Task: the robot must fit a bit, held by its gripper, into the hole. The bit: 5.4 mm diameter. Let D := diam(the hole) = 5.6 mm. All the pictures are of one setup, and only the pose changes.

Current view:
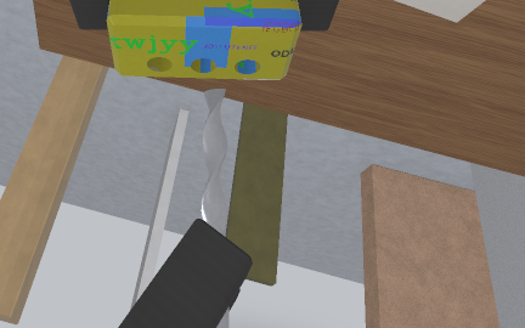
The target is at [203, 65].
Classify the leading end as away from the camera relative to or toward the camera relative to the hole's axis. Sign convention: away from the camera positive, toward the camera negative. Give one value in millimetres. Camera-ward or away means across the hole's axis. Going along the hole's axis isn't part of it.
5
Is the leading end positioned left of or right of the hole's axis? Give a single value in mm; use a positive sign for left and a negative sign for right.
-2
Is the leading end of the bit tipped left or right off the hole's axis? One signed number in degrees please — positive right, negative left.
1
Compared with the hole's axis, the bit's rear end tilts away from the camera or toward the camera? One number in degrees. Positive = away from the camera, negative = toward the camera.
8
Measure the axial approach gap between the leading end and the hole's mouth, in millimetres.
3 mm

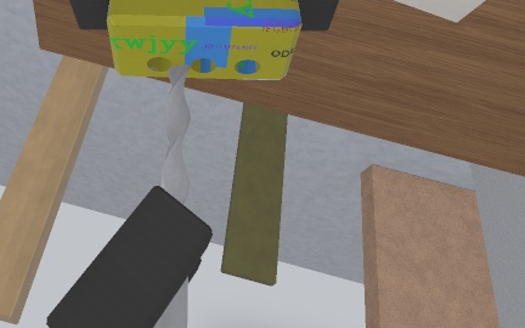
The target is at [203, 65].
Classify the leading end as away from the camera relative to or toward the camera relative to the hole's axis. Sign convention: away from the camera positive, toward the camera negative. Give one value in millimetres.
0
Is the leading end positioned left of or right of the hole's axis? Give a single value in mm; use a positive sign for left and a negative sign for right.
5
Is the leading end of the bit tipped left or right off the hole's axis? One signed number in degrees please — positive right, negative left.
0
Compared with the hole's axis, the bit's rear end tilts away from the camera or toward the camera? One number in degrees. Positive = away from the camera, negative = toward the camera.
0
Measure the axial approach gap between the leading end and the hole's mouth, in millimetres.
1 mm

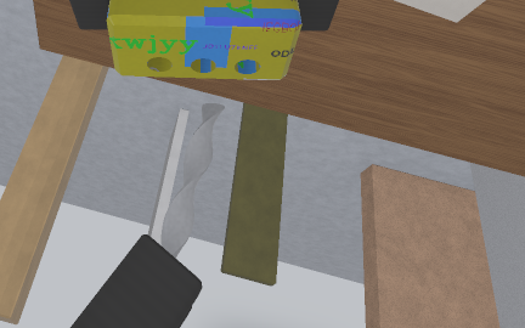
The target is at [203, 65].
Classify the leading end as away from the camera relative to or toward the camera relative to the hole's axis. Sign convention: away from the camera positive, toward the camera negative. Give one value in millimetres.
2
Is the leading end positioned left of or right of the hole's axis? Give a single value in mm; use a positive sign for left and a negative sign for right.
-2
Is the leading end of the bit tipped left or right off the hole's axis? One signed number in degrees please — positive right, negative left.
16
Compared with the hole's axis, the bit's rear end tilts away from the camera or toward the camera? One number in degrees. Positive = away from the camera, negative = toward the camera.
-1
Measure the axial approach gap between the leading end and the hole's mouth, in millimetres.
9 mm
